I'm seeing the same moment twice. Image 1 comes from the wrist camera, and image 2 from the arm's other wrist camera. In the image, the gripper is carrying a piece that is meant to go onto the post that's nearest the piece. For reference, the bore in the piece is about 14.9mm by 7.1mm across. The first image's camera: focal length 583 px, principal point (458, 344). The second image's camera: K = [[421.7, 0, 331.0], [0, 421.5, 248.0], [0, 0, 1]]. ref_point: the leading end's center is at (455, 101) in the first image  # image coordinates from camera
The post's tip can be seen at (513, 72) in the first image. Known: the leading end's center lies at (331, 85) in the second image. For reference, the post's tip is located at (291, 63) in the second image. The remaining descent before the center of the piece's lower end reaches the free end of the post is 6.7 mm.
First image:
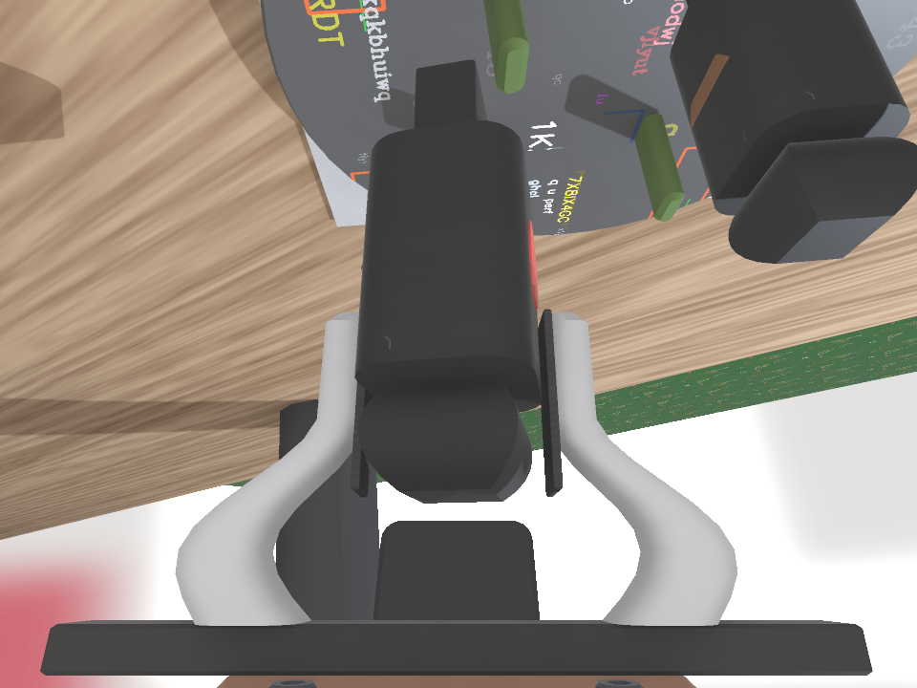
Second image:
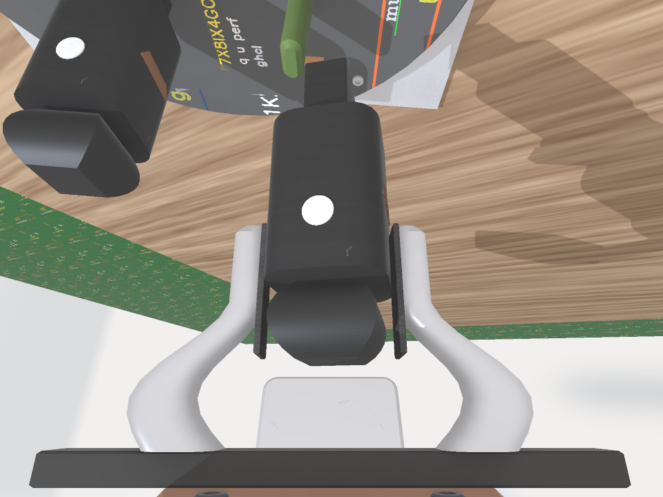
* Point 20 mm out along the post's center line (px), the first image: (526, 153)
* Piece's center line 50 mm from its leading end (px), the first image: (454, 339)
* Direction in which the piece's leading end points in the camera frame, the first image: [0.00, -0.93, 0.38]
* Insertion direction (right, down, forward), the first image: [-0.09, -0.92, 0.37]
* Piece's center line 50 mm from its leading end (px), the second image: (332, 252)
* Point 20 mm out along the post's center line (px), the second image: (281, 120)
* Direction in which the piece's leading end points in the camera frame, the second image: [0.00, -0.93, 0.38]
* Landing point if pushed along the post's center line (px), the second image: (334, 67)
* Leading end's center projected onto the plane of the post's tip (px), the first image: (452, 75)
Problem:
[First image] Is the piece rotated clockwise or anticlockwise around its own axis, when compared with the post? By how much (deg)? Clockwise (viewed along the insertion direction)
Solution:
Anticlockwise, 11°
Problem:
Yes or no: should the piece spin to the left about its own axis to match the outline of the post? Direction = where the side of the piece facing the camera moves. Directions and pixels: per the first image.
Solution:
No
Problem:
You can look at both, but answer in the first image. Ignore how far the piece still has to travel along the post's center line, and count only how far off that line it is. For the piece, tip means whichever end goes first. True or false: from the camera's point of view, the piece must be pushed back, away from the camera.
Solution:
True
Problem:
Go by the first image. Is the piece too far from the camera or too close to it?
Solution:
Too close to the camera, by 2.2 mm.
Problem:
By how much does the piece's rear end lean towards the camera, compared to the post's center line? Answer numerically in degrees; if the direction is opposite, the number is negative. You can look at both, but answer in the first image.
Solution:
1
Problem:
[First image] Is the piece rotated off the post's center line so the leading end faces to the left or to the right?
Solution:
Right
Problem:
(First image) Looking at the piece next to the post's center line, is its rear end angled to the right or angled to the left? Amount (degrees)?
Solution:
Left, 5°
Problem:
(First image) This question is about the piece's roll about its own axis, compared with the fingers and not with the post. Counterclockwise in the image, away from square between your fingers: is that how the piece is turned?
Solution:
Yes
